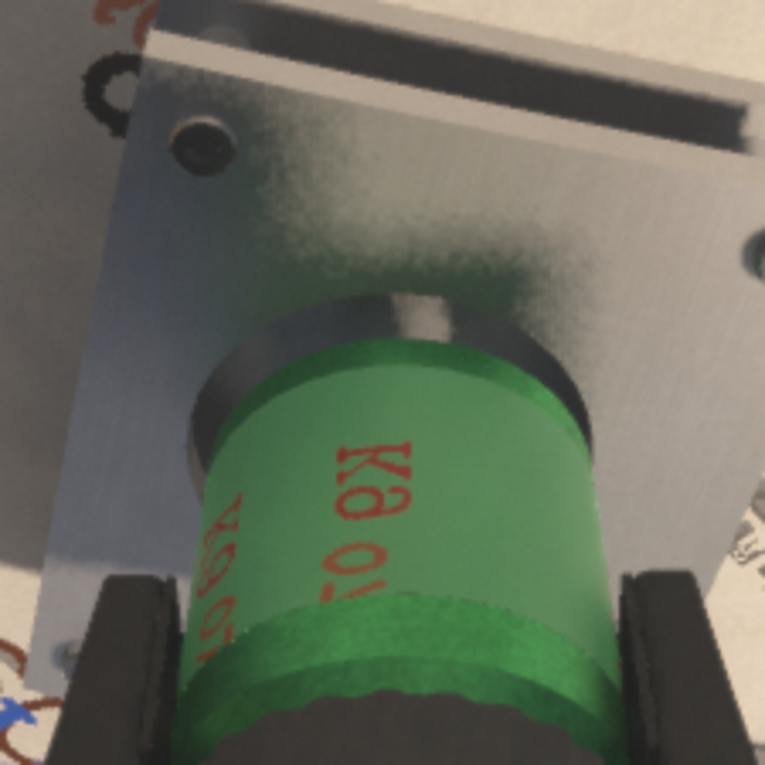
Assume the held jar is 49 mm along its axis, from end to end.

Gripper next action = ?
It's lined up and straight, so slide it straight in.
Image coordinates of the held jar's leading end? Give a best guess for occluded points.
(400, 476)
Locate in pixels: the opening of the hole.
(389, 459)
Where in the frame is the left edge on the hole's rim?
(186, 457)
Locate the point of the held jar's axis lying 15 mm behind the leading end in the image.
(400, 605)
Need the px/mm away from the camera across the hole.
9.7
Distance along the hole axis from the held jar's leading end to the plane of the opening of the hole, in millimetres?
1.5 mm
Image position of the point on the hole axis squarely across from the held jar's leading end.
(389, 471)
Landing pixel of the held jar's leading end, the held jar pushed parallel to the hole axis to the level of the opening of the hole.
(399, 464)
